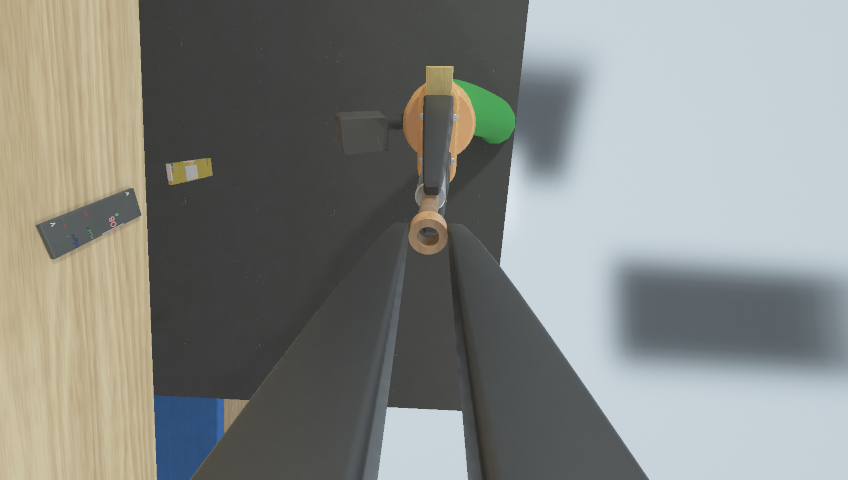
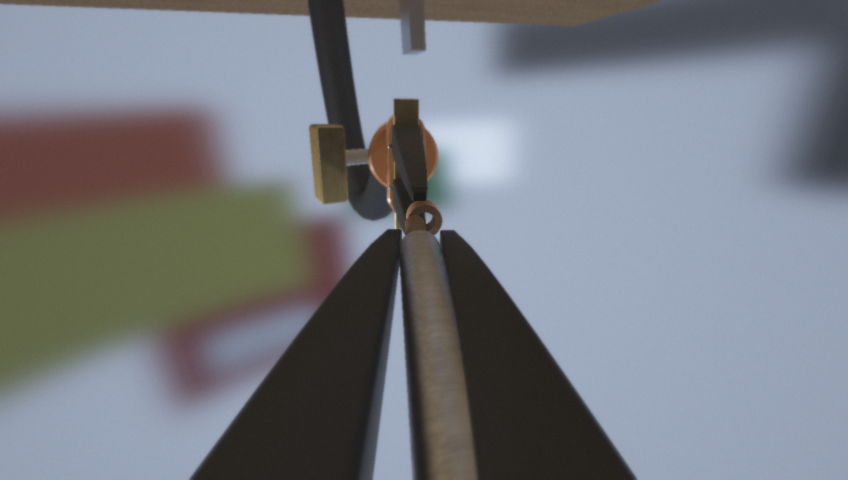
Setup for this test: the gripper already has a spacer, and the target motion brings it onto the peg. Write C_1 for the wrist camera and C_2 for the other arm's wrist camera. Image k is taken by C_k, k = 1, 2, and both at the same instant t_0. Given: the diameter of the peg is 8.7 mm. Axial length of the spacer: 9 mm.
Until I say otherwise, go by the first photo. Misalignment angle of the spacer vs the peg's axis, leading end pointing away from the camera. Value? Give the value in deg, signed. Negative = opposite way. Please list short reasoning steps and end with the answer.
Leading end at (428, 228)
10 mm back along its center line: (428, 237)
If it were straight, that would be at (427, 237)
The difference has a component of 0.1 px nearer to the camera
At about 2.19 px/mm, that's 0.1 / 2.19 = 0.0 mm
Its tail end leans asin(0.0 / 10) = 0° that way
Final answer: 0
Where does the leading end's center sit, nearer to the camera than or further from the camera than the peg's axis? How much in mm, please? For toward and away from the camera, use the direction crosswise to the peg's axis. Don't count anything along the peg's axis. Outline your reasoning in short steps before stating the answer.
The first photo: leading end at (428, 228), peg at (427, 216)
The second photo: leading end at (424, 222), peg at (414, 222)
Let g be the gap along the axis, d the offset away from the first photo's camera, and s the offset to the right in the first photo
s ≈ 0.8 mm
In the first photo it looks 5.0 mm out along the axis: 0.37 g + 0.93 d - 0.01 s = 5.0
In the second photo it looks -0.6 mm out along the axis: 0.37 g - 0.09 d - 0.92 s = -0.6
Solving: g = 1.5 mm, d = 4.8 mm
Final answer: 4.8 mm further
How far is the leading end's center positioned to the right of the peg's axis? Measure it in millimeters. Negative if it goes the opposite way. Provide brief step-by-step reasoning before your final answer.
Leading end at (428, 228), peg at (427, 216)
Gap along the axis ≈ 1.3 mm
Pushed straight on, it lands at (428, 226)
Its miss has a component of 1.7 px to the right
Scale that way ≈ 2.27 px/mm
Offset = 1.7 / 2.27 = 0.7 mm
Final answer: 0.7
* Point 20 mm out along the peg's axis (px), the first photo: (425, 235)
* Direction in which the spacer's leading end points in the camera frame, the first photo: [0.02, -0.43, 0.90]
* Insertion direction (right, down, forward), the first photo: [0.06, -0.43, 0.90]
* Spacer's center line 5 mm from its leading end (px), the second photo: (423, 218)
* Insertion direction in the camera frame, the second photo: [0.09, 0.41, -0.91]
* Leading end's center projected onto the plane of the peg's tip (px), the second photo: (425, 223)
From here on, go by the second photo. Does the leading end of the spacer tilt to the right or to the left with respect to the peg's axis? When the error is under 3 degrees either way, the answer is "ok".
ok
